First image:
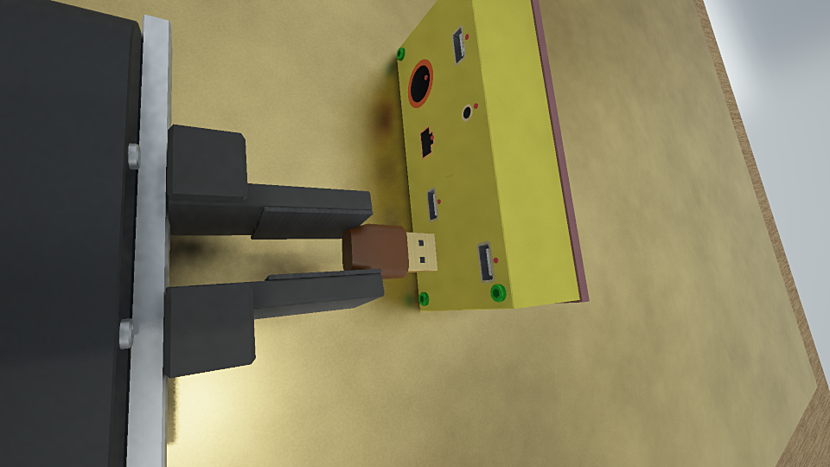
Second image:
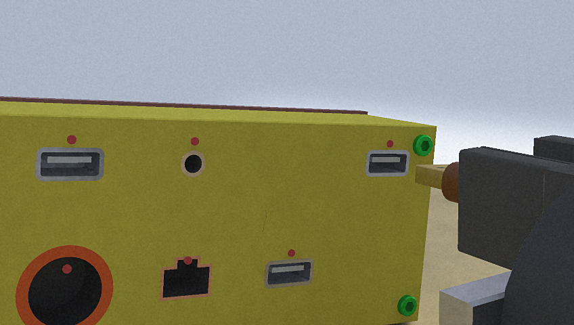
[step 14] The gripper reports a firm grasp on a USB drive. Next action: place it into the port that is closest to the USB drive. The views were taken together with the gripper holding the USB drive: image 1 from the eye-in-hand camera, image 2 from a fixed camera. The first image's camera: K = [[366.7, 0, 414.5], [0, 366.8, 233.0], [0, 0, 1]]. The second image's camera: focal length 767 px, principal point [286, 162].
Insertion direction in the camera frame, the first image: [0.85, 0.01, 0.53]
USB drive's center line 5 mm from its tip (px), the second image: [447, 176]
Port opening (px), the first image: [485, 262]
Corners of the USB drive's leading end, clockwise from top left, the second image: [415, 164], [453, 163], [452, 181], [414, 183]
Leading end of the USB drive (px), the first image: [432, 252]

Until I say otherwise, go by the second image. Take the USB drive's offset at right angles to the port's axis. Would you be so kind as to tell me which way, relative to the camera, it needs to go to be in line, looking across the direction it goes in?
Away from the camera

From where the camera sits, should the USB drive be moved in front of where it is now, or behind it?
behind

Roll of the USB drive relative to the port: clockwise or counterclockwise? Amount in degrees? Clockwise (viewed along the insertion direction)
Counterclockwise, 1°
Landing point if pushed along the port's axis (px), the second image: [377, 159]
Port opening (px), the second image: [387, 163]
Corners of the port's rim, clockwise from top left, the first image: [478, 246], [488, 243], [492, 279], [482, 280]
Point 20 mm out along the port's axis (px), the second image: [435, 175]

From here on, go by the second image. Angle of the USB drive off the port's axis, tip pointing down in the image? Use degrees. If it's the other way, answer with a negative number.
1
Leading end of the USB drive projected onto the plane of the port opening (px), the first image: [486, 251]
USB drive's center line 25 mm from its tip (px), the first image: [361, 251]
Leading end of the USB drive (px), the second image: [434, 173]
